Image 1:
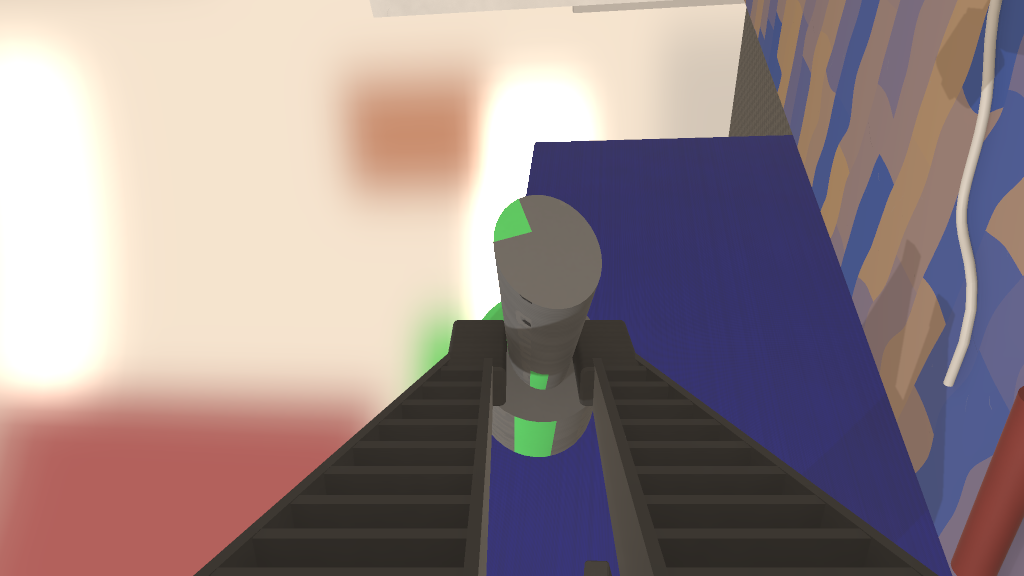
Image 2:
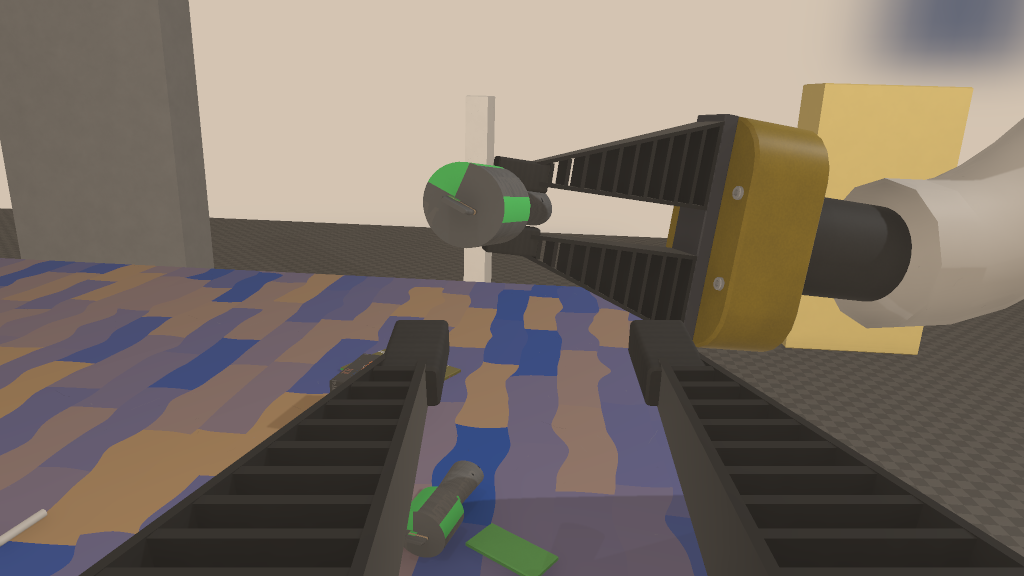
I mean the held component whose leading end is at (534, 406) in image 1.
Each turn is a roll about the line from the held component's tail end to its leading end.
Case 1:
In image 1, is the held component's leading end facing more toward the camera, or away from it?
away

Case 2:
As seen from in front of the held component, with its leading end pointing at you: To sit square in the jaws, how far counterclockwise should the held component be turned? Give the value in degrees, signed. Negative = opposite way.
18
